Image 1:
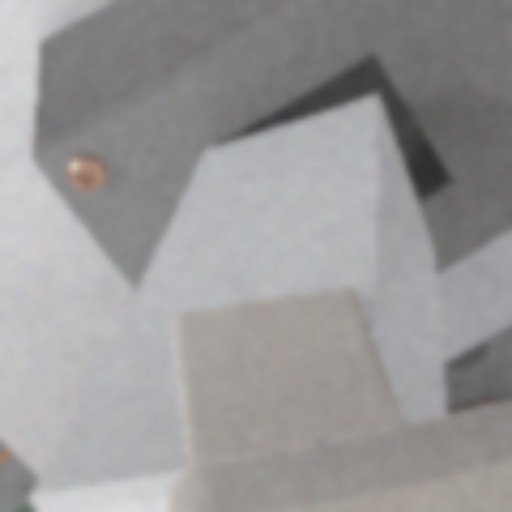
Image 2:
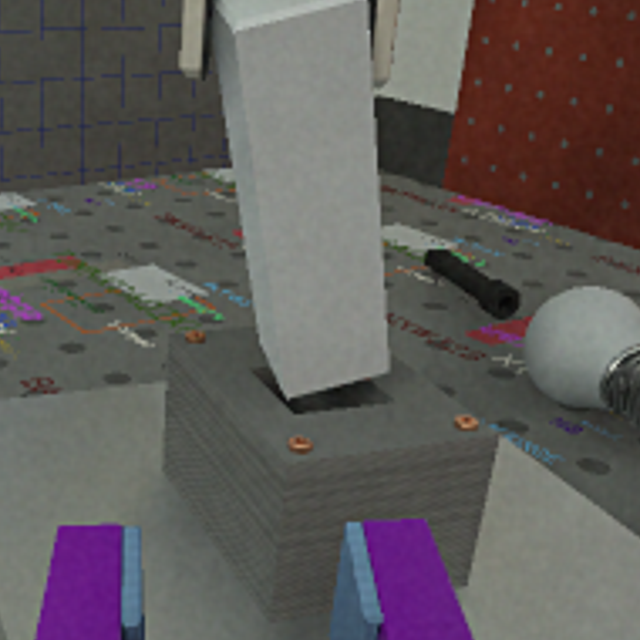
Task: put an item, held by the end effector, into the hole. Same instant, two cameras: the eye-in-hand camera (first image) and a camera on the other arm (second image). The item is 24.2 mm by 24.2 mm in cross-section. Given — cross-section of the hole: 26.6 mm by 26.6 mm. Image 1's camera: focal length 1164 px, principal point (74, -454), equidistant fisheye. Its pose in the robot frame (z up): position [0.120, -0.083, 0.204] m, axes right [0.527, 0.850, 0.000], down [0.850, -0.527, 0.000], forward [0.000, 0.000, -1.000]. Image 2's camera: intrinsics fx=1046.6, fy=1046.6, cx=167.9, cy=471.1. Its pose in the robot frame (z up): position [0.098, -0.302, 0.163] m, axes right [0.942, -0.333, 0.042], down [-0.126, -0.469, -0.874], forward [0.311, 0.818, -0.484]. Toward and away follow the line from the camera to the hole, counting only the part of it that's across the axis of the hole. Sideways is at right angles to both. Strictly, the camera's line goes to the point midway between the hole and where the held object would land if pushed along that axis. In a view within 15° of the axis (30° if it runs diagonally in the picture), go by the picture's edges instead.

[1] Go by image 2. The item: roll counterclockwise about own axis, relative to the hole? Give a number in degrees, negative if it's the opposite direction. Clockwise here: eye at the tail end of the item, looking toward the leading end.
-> -10
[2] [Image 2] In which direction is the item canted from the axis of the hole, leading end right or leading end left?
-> right
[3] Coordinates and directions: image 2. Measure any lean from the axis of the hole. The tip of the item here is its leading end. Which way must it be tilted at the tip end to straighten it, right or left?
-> left
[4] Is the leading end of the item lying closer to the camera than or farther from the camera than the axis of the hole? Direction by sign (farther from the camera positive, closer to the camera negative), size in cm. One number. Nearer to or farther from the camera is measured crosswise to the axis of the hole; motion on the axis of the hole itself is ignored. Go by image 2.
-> -0.34
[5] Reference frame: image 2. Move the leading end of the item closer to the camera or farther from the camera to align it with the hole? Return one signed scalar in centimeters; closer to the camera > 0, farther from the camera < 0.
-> -0.34
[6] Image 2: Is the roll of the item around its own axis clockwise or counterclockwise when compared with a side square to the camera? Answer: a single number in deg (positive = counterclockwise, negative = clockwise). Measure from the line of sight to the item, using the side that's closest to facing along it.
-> 13
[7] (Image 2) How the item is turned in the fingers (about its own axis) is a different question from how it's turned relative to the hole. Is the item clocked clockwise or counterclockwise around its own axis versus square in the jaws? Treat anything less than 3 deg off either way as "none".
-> counterclockwise
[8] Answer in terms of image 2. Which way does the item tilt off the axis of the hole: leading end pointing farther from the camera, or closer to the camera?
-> farther
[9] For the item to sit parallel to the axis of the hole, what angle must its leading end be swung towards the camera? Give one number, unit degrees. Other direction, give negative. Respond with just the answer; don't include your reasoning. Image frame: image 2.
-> 14
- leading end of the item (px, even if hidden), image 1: (320, 198)
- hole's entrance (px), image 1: (333, 168)
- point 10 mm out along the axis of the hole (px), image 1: (348, 204)
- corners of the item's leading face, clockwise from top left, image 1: (217, 152), (372, 102), (422, 239), (269, 286)
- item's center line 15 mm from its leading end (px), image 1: (313, 241)
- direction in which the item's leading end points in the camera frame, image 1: [0.25, 0.17, 0.95]
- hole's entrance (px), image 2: (320, 385)
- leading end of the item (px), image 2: (322, 360)
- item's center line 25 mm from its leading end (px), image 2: (312, 268)
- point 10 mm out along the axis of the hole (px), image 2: (325, 346)
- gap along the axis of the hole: 0.78 cm
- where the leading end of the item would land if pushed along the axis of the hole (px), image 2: (319, 390)
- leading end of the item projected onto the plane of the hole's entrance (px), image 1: (309, 170)
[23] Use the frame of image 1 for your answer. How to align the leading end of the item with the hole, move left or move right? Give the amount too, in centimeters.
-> 0.32 cm right
